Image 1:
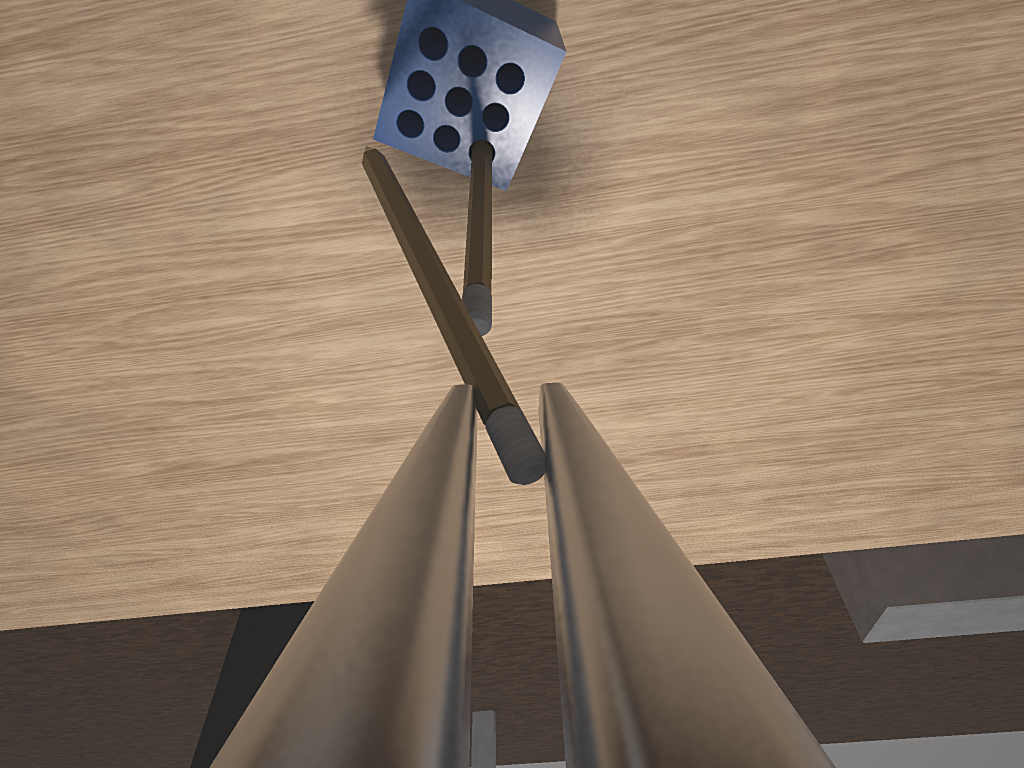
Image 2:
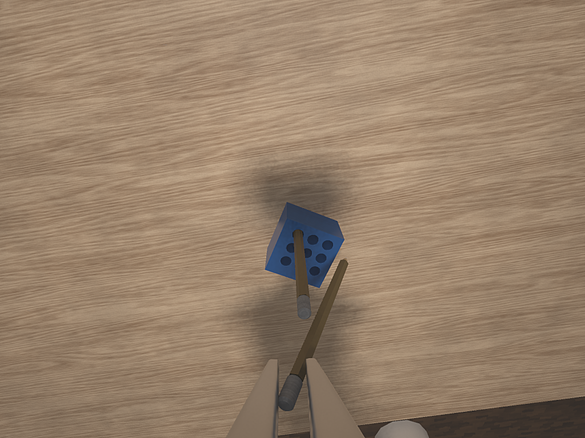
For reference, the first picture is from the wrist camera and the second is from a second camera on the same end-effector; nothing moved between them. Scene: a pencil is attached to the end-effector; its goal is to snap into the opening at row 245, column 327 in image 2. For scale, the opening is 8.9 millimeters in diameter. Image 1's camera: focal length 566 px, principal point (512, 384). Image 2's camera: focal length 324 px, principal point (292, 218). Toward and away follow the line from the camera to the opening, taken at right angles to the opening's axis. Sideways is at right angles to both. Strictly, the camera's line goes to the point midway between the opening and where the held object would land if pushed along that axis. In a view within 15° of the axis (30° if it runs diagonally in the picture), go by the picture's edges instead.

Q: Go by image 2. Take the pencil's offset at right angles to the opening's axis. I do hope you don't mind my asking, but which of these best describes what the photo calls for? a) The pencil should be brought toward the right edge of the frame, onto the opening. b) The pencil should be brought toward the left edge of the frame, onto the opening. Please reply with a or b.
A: b

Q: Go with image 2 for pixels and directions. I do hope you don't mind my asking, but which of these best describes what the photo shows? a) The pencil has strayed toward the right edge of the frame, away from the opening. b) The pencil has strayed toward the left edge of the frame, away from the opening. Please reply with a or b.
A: a

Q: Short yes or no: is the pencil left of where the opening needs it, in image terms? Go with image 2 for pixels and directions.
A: No

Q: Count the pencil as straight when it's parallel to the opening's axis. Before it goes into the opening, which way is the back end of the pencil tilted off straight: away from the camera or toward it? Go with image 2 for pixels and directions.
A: The back end is tilted 8° toward the camera.

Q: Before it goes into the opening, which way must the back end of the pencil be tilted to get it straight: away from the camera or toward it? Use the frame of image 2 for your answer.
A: The back end must be tilted 8° away from the camera.

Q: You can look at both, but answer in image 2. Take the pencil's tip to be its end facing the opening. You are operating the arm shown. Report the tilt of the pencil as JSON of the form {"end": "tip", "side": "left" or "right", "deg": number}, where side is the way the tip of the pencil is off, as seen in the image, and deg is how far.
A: {"end": "tip", "side": "right", "deg": 19}

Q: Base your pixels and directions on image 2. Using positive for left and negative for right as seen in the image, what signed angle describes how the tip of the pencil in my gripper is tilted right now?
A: -19°

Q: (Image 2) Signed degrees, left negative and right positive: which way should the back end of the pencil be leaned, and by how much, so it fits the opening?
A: +19°

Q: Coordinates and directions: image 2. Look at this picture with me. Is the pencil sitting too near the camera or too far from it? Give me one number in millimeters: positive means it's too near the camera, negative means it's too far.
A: -3.8 mm

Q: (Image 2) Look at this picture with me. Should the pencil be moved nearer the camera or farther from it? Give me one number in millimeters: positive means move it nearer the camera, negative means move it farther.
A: +3.8 mm
